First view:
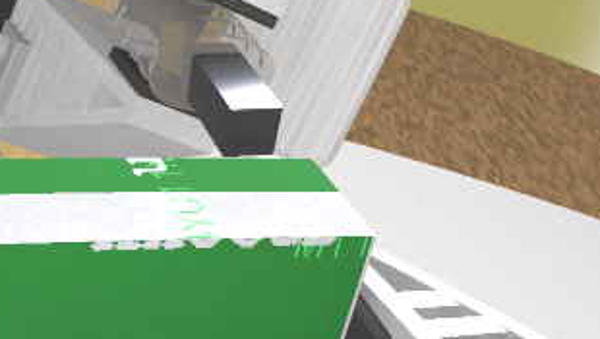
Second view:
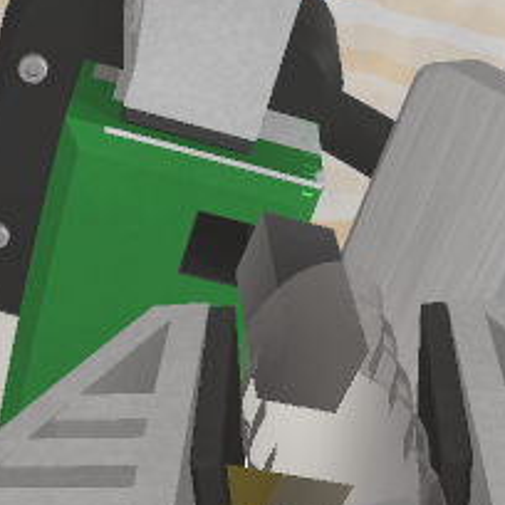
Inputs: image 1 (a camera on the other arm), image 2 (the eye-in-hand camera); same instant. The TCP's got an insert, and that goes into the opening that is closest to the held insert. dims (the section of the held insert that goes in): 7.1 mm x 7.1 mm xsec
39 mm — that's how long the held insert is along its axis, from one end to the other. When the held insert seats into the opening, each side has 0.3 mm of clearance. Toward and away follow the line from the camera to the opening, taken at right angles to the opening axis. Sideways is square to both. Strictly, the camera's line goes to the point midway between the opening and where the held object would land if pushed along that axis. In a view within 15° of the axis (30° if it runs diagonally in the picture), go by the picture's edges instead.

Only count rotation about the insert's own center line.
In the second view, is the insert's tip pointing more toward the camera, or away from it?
away

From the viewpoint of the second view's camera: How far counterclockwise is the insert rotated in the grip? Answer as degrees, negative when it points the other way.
-24

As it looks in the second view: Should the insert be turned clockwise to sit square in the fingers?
no

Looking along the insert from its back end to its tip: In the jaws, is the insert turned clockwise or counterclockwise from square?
clockwise

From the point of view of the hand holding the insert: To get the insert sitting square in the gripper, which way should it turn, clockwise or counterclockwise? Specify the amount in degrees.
counterclockwise, 24 degrees
